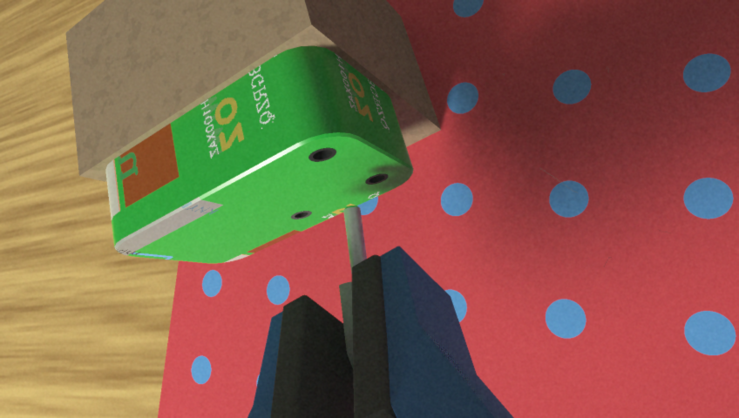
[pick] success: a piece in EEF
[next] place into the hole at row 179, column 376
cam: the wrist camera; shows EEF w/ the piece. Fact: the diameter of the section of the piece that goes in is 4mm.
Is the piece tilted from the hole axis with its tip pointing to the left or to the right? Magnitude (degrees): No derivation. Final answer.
Right, 8°
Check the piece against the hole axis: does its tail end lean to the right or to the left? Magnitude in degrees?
Left, 8°
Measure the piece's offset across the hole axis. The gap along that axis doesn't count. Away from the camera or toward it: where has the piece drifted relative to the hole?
Toward it
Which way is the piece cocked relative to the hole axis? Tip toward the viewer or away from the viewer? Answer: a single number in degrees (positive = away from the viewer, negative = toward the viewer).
-4
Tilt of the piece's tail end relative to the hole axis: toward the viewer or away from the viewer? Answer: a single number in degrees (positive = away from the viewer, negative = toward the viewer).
+4
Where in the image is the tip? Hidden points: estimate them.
[351, 206]
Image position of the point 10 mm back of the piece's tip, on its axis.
[356, 248]
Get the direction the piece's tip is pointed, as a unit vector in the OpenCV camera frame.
[-0.14, -0.96, 0.25]
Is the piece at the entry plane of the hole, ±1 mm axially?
No
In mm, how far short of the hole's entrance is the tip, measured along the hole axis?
9.0 mm
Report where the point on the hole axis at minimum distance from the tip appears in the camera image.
[386, 210]
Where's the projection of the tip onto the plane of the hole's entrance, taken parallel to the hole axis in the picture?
[342, 173]
